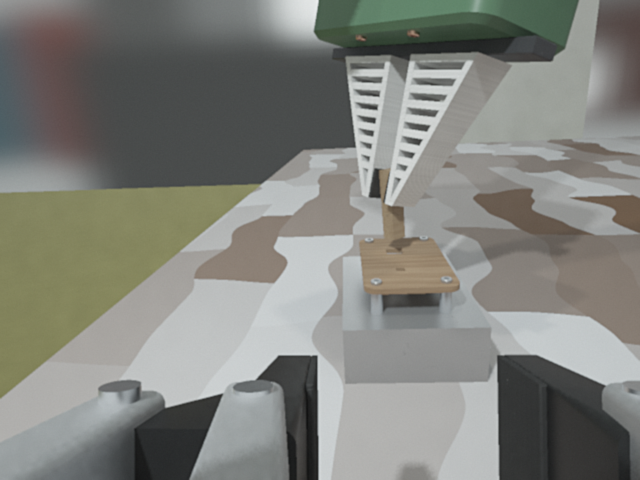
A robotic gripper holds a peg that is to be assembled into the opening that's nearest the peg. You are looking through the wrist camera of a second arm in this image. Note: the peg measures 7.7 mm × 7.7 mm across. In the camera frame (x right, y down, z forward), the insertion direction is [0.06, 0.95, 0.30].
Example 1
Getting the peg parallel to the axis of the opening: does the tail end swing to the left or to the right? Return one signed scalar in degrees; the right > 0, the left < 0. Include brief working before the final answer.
Bottom at (394, 237)
30 mm back along its center line: (390, 178)
If it were straight, that would be at (394, 178)
The difference has a component of 3.4 px to the left
At about 2.08 px/mm, that's 3.4 / 2.08 = 1.6 mm
Its tail end leans asin(1.6 / 30) = 3° that way, so its bottom points to the right
=> 3
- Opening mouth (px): (394, 250)
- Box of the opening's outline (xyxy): [385, 248, 403, 253]
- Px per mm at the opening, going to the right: 2.0
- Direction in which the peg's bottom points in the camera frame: [0.10, 0.96, 0.27]
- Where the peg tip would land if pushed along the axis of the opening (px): (394, 250)
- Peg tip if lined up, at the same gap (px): (394, 237)
